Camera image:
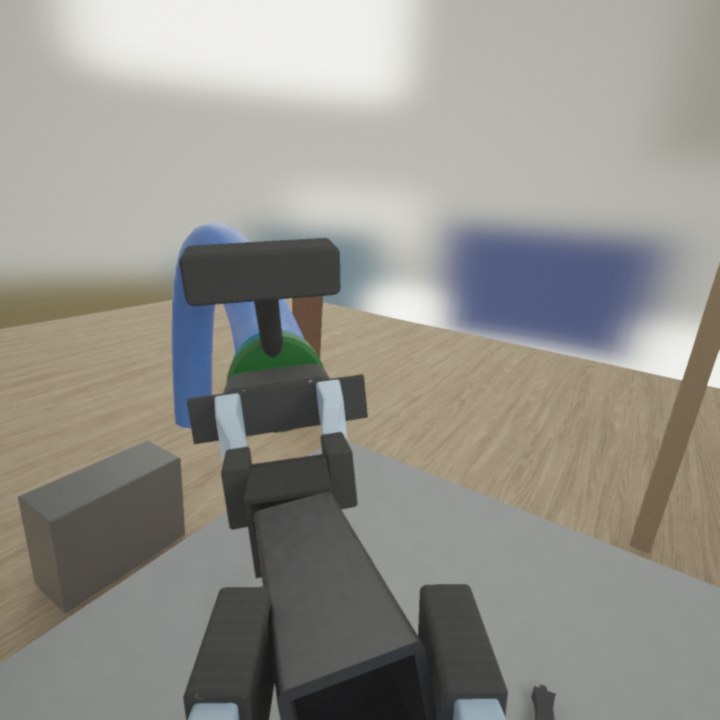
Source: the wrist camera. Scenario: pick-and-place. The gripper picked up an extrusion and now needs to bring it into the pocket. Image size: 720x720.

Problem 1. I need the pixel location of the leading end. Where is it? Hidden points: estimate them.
(300,538)
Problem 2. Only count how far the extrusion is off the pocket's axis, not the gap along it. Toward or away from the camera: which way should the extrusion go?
Away from the camera
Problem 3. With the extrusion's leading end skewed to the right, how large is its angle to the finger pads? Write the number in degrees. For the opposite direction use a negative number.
-14
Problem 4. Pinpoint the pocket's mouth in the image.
(293,533)
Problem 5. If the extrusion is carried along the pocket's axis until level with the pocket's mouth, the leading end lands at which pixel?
(299,513)
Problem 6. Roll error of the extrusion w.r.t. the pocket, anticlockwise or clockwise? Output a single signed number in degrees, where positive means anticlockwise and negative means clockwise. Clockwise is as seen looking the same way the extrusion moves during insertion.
3
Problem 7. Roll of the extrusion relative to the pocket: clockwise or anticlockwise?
anticlockwise
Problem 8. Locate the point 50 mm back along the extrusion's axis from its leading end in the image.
(351,694)
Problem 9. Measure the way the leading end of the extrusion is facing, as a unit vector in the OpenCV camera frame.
[-0.25, -0.05, 0.97]
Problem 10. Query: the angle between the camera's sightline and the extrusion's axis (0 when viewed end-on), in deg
27°
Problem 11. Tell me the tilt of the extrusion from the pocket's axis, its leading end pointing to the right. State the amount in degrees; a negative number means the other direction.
-7
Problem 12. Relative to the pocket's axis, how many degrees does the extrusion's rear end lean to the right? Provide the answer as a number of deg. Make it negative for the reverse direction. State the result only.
7
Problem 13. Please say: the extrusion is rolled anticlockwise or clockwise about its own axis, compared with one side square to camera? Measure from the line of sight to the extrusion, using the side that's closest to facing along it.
clockwise
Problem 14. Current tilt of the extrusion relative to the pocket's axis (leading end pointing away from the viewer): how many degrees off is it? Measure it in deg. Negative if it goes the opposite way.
6
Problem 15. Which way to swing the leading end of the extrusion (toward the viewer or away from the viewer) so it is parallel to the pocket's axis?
toward
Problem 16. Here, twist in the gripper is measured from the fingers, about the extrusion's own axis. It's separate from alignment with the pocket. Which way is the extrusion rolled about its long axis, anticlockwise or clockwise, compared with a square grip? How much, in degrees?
anticlockwise, 10°
